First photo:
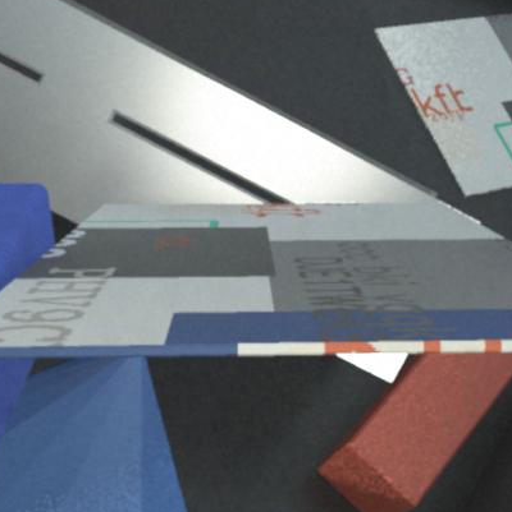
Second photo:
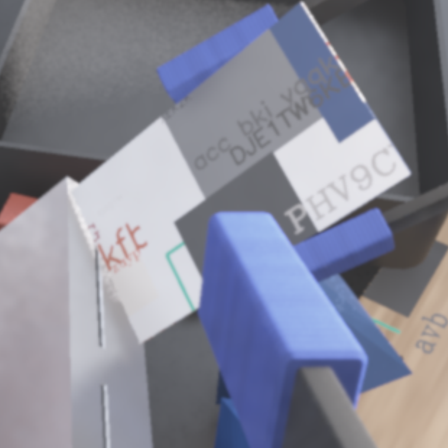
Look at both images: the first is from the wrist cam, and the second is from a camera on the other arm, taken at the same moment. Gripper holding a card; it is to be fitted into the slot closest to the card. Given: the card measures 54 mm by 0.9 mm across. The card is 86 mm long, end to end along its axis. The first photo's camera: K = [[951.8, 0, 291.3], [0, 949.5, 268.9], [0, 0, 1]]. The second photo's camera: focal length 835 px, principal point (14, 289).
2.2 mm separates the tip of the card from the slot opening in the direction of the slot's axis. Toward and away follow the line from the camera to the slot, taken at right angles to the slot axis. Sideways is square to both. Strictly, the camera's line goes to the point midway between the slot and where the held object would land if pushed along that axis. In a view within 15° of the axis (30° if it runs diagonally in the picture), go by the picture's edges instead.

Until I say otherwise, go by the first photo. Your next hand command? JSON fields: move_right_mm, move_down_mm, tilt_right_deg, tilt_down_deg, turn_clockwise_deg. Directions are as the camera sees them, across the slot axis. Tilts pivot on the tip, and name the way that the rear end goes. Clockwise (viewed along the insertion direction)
{"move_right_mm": -1.6, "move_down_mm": -1.5, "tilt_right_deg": -2, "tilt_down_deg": -1, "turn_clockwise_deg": 28}
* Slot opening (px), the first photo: (264, 195)
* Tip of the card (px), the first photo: (274, 206)
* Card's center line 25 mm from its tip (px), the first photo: (280, 228)
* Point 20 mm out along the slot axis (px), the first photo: (263, 207)
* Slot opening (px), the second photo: (98, 272)
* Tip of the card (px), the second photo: (104, 264)
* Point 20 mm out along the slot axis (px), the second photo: (147, 239)
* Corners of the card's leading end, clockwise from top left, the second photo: (72, 195), (74, 195), (139, 339), (137, 339)
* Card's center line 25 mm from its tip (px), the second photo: (166, 219)
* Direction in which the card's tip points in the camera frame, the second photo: [-0.65, 0.50, 0.57]
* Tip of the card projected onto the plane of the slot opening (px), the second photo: (99, 268)
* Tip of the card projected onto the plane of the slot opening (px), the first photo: (274, 204)
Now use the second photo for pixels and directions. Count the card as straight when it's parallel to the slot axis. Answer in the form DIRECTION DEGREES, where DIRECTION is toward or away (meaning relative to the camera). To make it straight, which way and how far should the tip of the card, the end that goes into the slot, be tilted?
away 2
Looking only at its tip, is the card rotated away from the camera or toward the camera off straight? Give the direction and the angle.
Toward the camera, 2°
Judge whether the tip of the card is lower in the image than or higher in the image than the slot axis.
Higher
